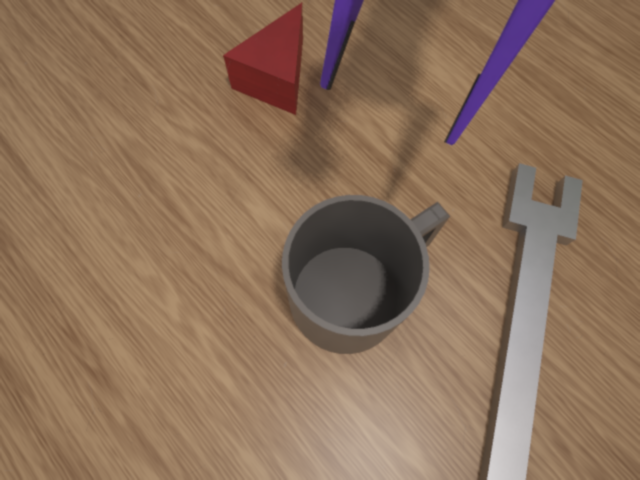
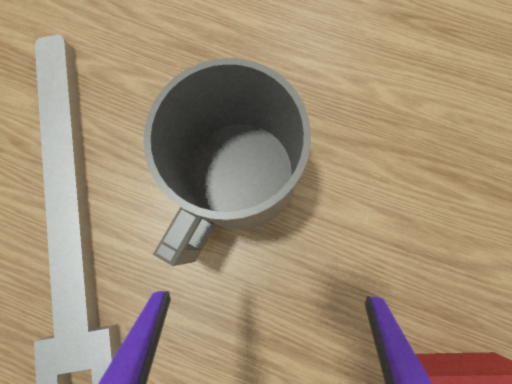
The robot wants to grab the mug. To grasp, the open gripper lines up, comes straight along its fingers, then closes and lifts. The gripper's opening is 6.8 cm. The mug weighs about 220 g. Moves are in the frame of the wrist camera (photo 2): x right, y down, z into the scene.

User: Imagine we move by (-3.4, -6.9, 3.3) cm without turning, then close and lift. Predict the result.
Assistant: The fingers miss it, and close on air.

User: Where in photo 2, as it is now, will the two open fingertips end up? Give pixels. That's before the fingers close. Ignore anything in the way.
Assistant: (112, 118) and (263, 119)

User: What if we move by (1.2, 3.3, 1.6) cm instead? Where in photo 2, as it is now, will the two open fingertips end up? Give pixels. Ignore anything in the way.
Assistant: (209, 364) and (381, 370)

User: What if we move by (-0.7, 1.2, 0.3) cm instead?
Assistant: (153, 327) and (344, 332)
